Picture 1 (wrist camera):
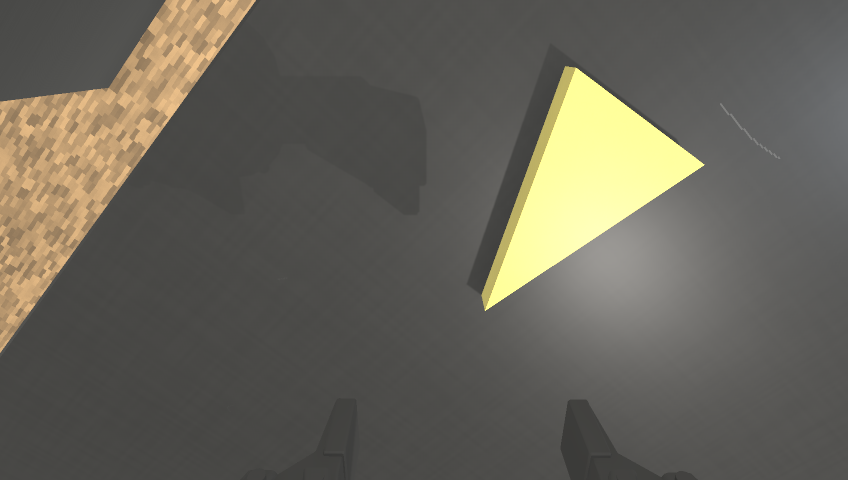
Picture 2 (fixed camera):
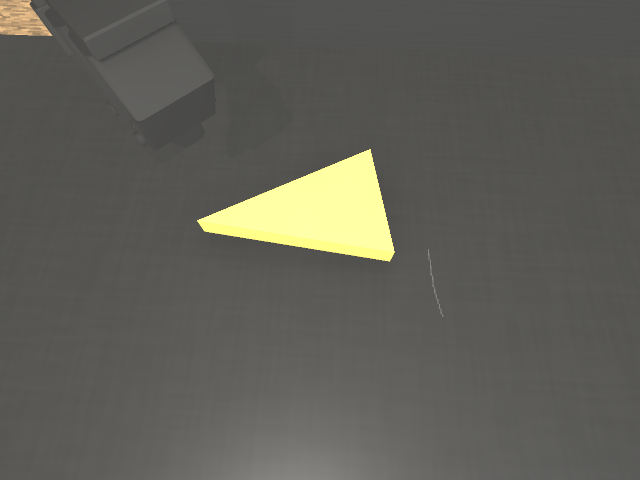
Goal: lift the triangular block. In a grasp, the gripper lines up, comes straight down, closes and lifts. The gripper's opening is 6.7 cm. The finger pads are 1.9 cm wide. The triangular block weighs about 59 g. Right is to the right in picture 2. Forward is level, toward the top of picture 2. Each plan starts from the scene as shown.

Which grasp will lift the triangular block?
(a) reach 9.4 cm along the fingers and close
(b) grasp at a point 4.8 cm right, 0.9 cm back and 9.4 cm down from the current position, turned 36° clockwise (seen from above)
(b)

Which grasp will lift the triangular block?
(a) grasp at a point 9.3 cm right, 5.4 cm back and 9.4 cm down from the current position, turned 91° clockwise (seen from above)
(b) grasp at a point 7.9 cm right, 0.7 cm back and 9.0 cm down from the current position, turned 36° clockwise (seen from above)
(b)

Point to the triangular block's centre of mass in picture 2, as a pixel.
(321, 211)
